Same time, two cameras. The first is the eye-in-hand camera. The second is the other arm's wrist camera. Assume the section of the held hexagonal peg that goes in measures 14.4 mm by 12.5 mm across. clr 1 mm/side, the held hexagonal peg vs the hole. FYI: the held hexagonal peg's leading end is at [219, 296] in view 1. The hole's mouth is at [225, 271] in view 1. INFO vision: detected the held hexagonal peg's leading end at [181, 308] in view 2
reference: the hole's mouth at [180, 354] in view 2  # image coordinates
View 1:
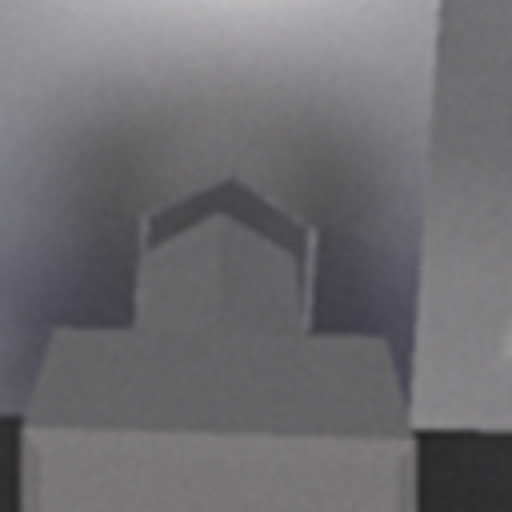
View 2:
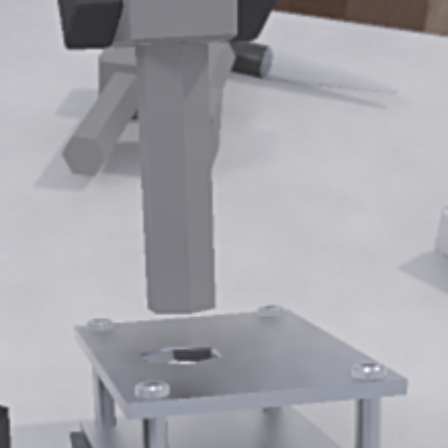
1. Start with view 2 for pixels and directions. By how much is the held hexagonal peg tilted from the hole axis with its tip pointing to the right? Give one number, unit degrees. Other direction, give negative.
0
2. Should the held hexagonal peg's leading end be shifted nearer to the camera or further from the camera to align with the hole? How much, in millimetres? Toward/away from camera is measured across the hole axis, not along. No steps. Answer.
nearer, 0.1 mm
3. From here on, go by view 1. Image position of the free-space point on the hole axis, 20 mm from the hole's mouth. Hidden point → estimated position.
[225, 328]
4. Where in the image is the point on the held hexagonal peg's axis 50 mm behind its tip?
[218, 489]
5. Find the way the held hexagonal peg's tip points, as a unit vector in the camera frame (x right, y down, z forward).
[0.09, 0.01, 1.00]
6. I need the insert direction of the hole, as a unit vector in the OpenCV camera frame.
[0.09, 0.01, 1.00]
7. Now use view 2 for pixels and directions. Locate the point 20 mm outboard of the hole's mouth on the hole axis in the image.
[176, 255]
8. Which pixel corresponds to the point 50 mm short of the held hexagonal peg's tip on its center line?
[171, 46]
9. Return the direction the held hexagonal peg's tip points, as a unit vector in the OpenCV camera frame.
[0.05, 0.95, 0.31]
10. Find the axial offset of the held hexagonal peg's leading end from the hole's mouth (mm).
9.4 mm
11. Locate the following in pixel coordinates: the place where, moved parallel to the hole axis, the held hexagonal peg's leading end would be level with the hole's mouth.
[183, 354]
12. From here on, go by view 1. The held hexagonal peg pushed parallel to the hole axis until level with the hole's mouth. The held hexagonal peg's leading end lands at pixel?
[219, 271]
